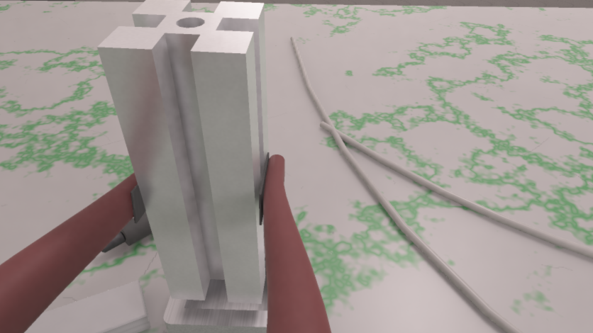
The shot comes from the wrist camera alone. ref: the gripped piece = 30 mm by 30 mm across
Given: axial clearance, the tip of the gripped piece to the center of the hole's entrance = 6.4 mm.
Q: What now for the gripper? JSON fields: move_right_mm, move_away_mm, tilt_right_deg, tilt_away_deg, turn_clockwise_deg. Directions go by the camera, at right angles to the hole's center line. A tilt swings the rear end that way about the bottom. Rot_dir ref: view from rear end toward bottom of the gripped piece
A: {"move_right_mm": 3.3, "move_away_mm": 0.2, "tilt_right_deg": 0, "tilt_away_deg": 4, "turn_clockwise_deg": -1}

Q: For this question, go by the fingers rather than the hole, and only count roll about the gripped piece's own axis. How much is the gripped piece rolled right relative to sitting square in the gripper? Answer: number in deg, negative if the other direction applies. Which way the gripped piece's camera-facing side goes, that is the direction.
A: -3

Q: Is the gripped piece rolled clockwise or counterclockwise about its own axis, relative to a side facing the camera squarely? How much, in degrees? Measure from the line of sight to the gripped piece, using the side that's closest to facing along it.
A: Clockwise, 18°

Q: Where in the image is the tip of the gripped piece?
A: [225, 264]

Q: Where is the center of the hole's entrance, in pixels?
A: [235, 273]

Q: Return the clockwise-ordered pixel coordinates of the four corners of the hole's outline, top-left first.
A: [204, 241], [280, 243], [273, 310], [184, 308]

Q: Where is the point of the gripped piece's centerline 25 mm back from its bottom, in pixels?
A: [218, 215]

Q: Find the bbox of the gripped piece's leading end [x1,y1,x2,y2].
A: [171, 230, 271, 304]

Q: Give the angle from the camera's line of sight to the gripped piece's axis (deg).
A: 38°

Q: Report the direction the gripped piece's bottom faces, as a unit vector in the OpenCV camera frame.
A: [-0.02, 0.78, 0.62]

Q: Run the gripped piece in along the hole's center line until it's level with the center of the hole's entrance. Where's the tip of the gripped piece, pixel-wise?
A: [226, 275]

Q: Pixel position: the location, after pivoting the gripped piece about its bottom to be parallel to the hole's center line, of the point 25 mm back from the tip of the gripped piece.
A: [217, 212]
